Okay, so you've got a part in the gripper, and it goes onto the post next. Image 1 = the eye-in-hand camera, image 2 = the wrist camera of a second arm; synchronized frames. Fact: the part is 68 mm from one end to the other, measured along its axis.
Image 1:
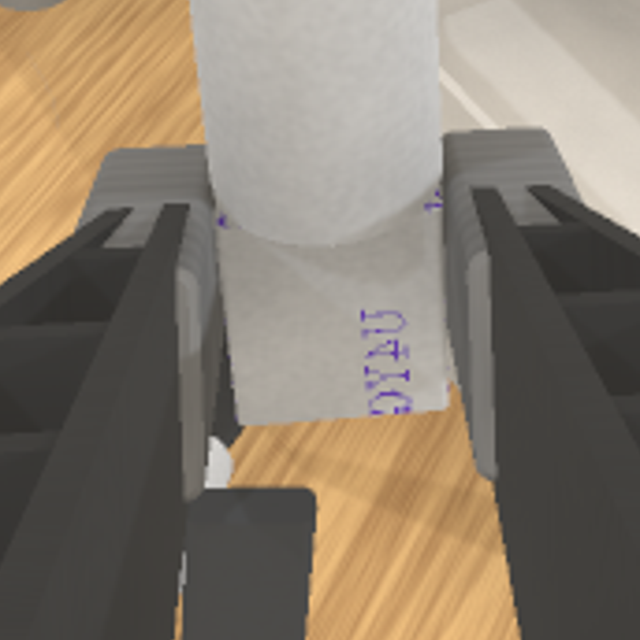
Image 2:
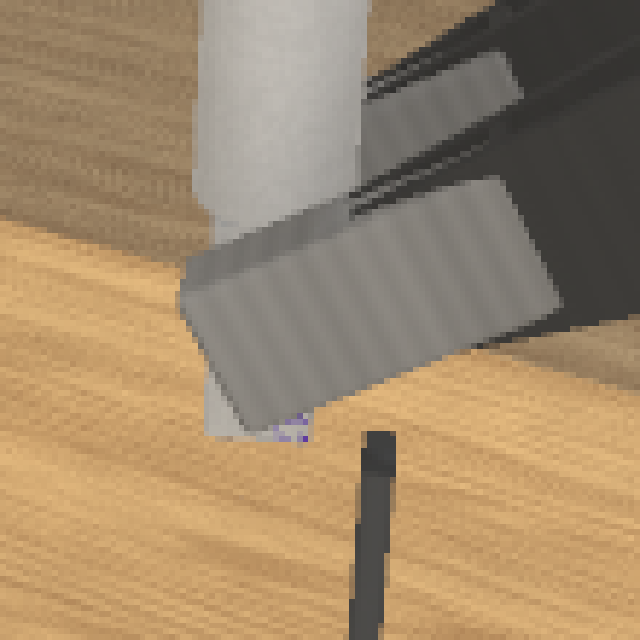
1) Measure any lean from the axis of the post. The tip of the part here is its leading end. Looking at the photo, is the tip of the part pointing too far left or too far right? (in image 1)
It's pointing too far right.
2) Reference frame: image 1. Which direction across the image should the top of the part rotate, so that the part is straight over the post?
Right
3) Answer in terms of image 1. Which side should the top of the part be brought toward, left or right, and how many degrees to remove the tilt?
Right, 7°
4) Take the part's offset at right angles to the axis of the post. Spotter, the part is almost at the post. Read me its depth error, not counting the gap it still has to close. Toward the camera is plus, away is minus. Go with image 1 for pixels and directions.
-10 mm
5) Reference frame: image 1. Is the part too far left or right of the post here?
right
